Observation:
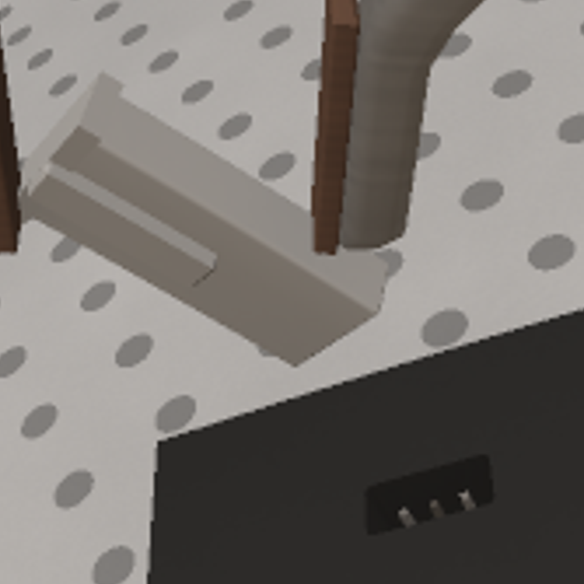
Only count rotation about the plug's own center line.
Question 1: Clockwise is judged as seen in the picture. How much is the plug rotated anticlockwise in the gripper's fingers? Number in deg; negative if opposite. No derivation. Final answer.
-23
